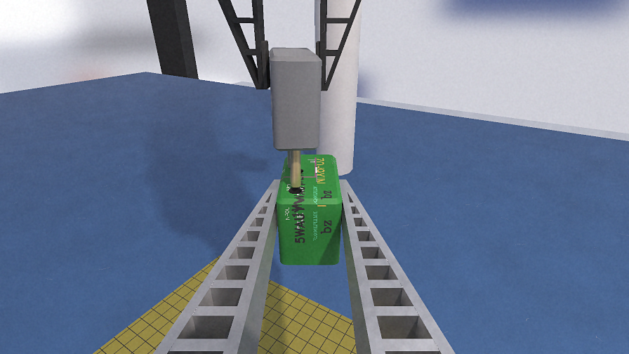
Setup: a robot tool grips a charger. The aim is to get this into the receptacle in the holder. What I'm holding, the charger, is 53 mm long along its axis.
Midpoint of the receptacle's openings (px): [296, 180]
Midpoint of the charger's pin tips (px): [293, 176]
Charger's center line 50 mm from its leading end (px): [292, 59]
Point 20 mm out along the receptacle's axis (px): [295, 137]
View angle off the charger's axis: 63.4°
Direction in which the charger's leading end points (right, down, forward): [-0.02, 0.89, 0.45]
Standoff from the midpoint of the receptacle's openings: 0.8 mm
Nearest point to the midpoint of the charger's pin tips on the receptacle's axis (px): [296, 178]
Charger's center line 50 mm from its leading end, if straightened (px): [290, 59]

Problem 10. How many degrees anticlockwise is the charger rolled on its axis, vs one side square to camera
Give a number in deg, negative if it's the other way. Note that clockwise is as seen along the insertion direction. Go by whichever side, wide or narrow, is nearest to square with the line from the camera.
4.4

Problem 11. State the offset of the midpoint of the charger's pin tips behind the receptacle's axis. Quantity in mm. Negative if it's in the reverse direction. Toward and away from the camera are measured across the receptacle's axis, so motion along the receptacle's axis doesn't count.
2.5

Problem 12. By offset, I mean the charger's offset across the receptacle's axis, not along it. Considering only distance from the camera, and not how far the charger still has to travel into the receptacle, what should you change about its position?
Move it closer to the camera

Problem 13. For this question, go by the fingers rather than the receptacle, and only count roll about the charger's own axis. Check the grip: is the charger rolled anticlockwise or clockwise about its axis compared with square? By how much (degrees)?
Anticlockwise, 13.6°

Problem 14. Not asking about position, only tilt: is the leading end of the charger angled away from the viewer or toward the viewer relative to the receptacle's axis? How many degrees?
Away, 0.1°

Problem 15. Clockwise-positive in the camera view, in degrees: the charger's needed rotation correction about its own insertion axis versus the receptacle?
7.9°

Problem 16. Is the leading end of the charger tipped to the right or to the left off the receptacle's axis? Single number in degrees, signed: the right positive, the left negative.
-1.2

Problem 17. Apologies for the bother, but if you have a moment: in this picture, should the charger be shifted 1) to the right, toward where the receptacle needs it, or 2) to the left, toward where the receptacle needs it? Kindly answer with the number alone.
1

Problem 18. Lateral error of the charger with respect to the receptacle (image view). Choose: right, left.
Left
